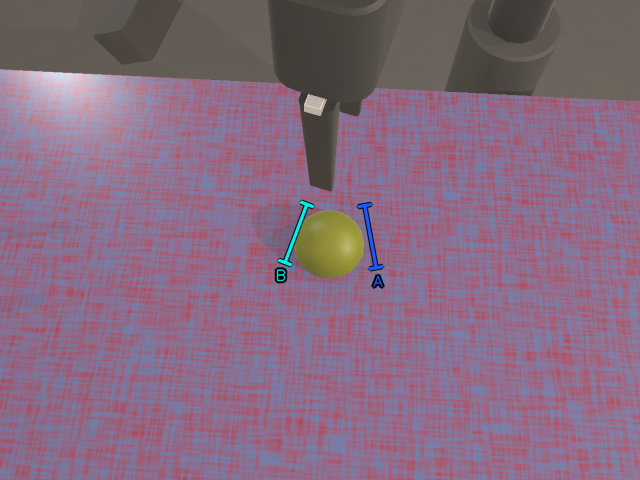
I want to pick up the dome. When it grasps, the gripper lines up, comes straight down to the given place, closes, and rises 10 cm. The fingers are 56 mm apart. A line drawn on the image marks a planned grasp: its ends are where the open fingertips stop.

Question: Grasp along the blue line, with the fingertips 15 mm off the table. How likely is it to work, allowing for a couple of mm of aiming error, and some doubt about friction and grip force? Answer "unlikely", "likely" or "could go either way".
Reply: unlikely
